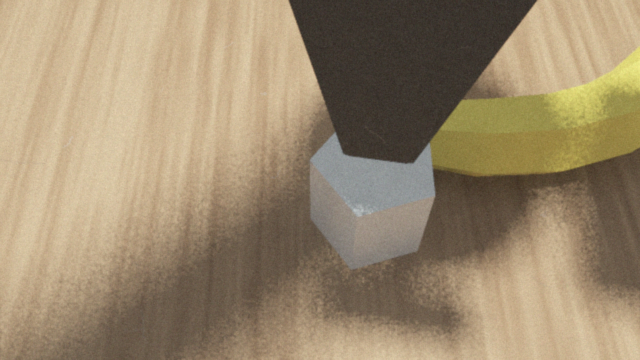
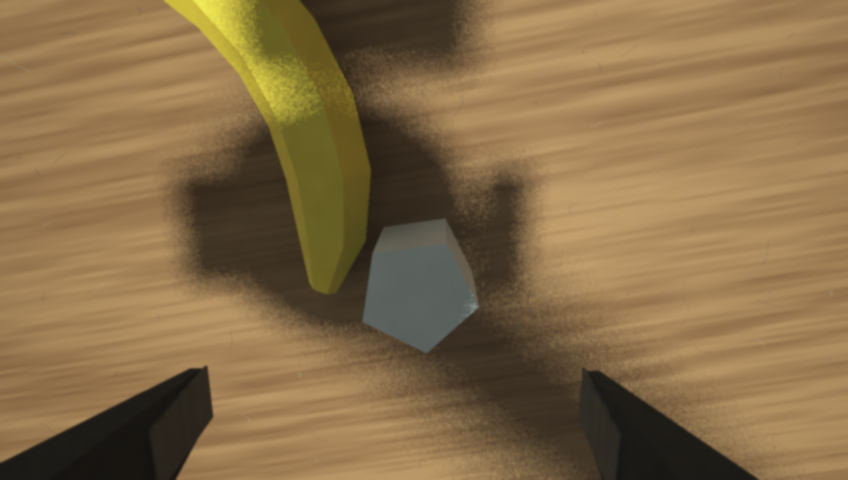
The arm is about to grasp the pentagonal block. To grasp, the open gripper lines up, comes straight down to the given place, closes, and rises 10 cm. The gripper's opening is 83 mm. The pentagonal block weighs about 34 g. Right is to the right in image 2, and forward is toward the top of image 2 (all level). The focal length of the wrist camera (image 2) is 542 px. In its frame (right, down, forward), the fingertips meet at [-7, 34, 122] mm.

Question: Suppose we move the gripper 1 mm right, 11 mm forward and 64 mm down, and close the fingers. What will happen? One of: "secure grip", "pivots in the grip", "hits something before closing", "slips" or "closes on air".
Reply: secure grip
